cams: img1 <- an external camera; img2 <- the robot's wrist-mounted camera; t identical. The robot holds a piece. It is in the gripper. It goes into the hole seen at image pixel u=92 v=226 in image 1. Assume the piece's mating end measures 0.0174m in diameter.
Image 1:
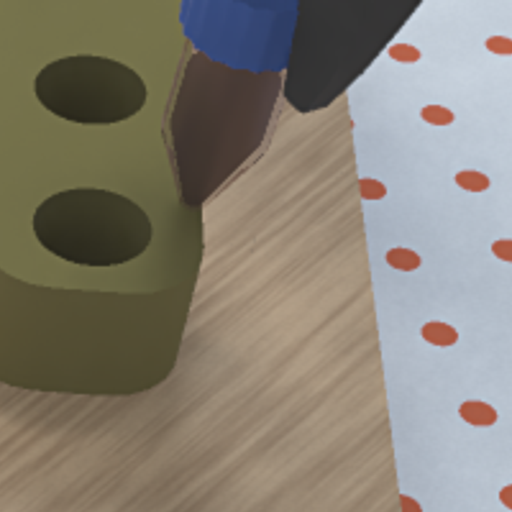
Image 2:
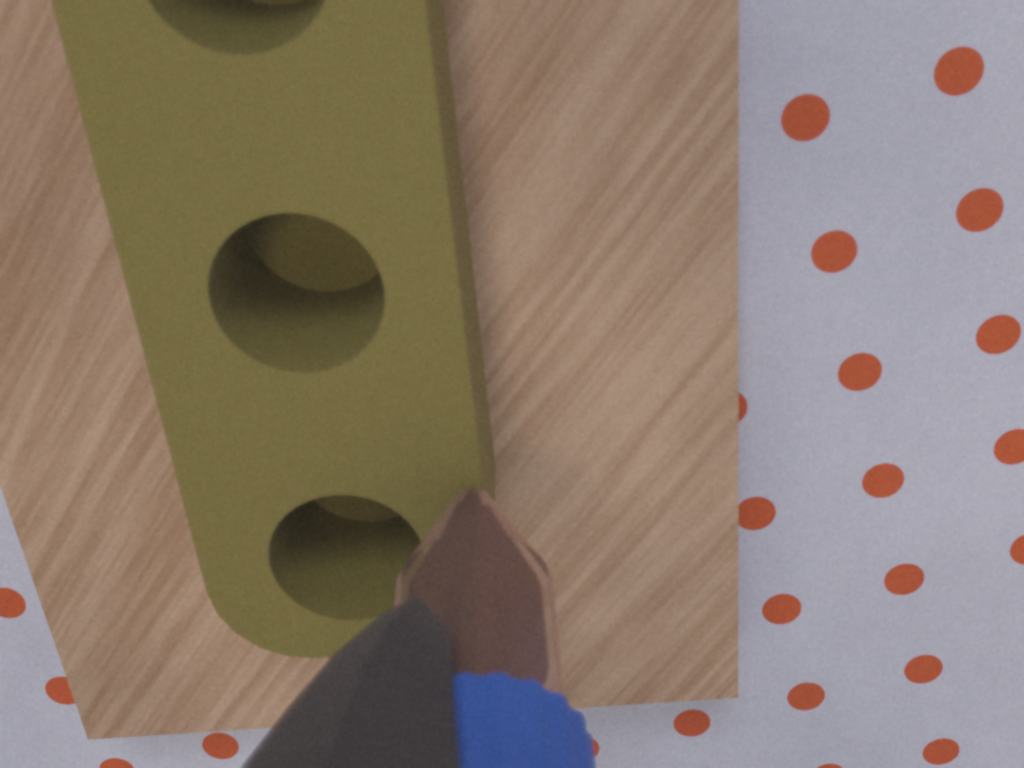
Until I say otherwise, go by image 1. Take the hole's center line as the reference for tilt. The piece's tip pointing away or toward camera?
away
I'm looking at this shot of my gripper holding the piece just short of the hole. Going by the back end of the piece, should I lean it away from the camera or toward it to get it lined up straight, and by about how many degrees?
Away from the camera, 4°
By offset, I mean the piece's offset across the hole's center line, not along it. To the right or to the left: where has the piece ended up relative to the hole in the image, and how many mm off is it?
To the right, 15.0 mm
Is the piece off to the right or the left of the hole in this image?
The right
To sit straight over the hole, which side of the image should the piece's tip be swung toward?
Right
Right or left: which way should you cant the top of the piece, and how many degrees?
Left, 3 degrees
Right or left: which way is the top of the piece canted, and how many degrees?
Right, 3 degrees
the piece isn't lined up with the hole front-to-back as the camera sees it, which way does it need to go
forward, toward the camera
